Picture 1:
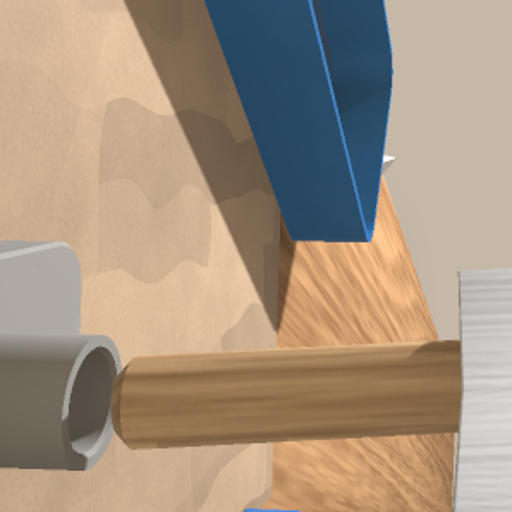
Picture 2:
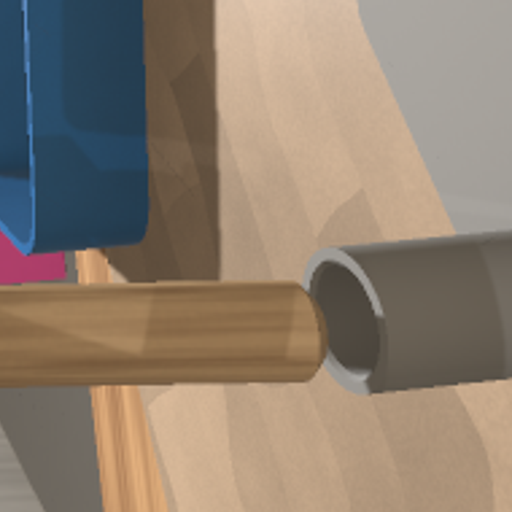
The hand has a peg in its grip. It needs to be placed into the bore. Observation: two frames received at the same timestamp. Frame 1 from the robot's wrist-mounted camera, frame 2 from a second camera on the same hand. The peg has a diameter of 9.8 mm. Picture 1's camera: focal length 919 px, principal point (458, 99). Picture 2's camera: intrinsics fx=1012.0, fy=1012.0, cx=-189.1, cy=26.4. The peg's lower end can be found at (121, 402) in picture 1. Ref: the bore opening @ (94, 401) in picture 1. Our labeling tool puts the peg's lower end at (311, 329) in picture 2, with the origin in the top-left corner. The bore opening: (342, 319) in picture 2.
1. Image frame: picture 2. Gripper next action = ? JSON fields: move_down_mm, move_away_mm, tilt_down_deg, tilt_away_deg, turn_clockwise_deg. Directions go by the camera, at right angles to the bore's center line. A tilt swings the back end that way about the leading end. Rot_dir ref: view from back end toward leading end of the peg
{"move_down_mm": -0.7, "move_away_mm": 0.0, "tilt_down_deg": 5, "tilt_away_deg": -4, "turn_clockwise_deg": 0}
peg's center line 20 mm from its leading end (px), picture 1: (304, 393)
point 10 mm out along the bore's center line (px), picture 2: (246, 329)
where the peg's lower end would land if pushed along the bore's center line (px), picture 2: (344, 326)
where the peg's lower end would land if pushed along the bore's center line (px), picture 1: (91, 401)

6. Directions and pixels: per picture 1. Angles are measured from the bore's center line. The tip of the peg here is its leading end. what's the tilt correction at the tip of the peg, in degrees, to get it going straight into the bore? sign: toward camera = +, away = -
-4.2°
